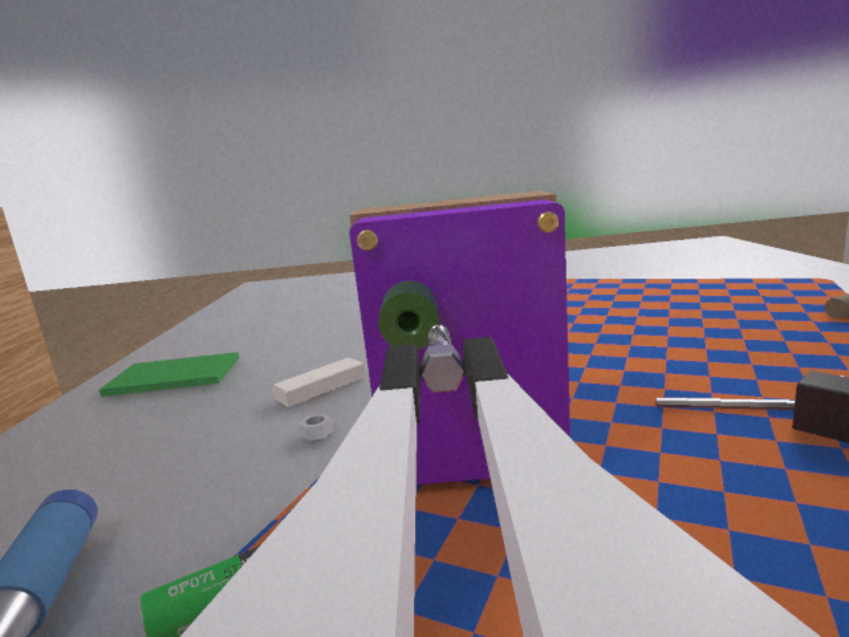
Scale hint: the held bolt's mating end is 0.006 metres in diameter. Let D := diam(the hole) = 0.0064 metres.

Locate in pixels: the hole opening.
(408, 322)
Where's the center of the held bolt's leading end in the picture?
(439, 335)
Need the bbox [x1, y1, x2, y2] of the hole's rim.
[397, 311, 419, 332]
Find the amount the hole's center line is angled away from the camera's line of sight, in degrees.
17 deg
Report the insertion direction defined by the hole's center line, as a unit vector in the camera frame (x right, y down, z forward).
[0.00, -0.28, 0.96]
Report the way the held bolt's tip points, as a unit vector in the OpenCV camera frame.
[0.00, -0.28, 0.96]
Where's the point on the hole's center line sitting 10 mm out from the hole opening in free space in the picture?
(407, 332)
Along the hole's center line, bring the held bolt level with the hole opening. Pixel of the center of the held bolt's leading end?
(438, 326)
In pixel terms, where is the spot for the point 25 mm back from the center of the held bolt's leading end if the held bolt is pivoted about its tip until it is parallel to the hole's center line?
(442, 368)
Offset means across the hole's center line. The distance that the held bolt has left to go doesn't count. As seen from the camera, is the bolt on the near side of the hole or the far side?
far
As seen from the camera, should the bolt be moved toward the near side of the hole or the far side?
near
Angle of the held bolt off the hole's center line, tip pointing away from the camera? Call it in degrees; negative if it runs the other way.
0
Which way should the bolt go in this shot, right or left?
It should go left.
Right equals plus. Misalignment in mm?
9 mm
